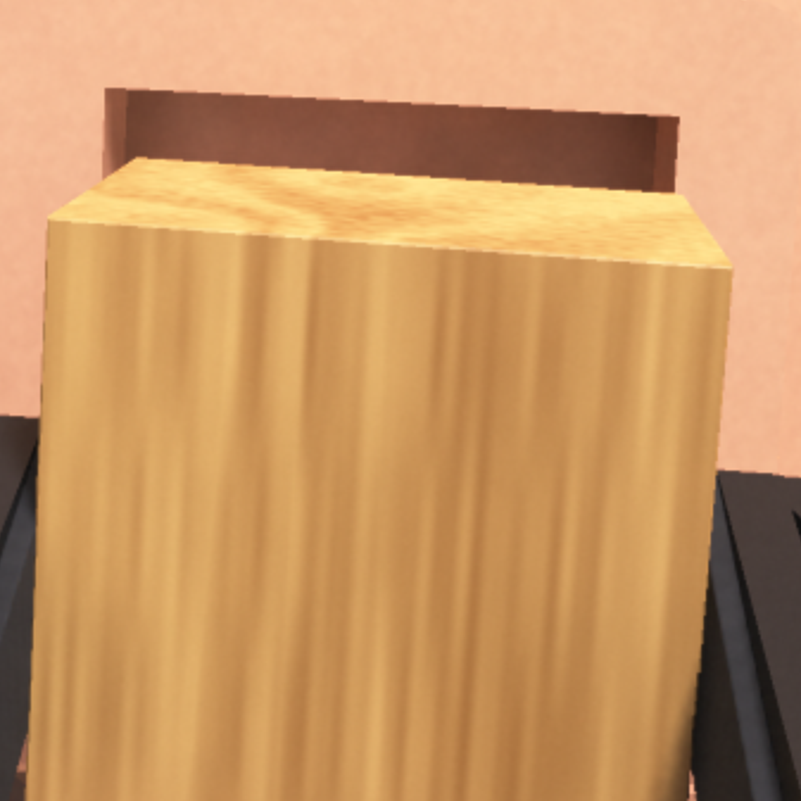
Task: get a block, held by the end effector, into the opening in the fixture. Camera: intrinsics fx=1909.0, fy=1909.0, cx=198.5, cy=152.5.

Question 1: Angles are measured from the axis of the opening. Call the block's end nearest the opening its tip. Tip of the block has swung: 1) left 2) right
2

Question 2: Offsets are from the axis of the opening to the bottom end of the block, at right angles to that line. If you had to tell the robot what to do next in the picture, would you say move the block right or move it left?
I'd say move it left.

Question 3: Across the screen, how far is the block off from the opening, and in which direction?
0.9 mm to the right

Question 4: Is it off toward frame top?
No

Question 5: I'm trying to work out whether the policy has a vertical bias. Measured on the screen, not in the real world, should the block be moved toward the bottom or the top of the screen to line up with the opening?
Top

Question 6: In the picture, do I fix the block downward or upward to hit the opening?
Fix it upward in the picture.
